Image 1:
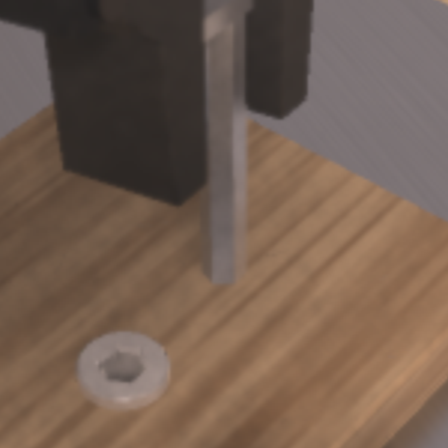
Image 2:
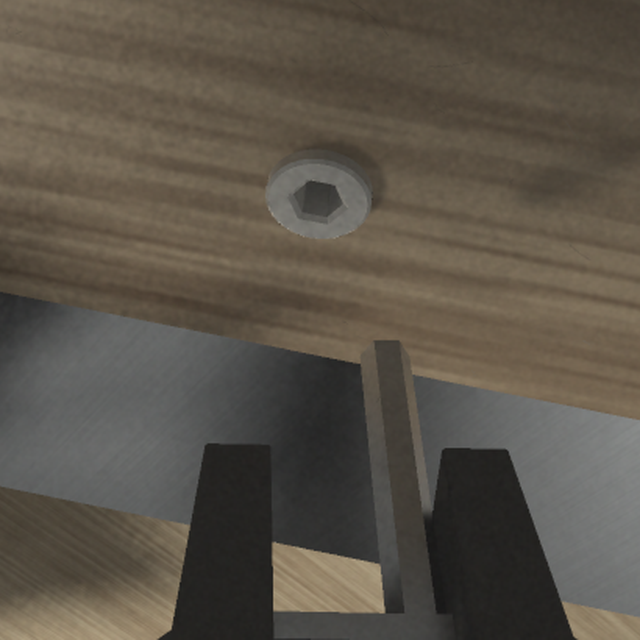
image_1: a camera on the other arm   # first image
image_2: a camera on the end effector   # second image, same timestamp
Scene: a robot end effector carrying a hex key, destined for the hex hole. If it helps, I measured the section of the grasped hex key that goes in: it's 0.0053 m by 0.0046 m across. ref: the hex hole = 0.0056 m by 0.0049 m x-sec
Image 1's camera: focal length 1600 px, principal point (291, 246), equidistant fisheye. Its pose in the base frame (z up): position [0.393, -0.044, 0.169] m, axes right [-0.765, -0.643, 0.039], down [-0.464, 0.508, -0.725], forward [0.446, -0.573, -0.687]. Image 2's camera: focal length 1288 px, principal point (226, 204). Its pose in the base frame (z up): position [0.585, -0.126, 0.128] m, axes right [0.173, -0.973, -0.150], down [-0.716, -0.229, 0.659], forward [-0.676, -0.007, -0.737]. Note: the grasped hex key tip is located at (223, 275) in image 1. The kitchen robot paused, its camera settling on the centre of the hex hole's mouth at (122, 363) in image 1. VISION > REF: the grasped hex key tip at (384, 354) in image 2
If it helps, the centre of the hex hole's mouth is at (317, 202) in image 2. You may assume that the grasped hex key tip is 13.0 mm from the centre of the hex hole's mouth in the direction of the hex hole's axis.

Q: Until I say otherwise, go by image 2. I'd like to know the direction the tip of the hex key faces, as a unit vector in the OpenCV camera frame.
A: [0.02, -0.58, 0.81]
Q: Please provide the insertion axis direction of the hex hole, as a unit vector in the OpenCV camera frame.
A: [0.15, -0.66, 0.74]
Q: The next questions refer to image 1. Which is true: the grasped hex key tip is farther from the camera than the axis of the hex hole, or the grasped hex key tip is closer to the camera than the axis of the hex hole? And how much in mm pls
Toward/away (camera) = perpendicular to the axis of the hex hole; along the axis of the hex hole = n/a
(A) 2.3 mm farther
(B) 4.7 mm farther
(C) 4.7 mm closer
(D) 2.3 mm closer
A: A
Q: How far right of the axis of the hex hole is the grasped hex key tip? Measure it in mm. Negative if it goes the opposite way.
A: 12.6
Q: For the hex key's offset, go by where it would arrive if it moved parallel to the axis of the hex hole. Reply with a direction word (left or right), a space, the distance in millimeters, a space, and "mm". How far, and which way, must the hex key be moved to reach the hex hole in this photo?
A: left 12.6 mm
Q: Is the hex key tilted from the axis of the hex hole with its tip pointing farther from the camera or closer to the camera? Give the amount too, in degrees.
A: closer, 10 degrees
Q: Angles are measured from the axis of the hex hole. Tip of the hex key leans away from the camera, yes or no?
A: No
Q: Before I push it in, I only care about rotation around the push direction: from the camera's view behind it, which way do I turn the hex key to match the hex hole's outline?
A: Clockwise
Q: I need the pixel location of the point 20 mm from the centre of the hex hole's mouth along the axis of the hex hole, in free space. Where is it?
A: (116, 247)
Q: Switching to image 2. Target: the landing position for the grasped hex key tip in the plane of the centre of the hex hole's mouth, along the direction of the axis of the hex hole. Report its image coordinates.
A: (391, 269)
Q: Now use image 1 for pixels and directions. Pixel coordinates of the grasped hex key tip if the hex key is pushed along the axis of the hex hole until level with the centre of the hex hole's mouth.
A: (222, 348)
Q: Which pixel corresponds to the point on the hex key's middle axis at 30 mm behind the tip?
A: (221, 51)
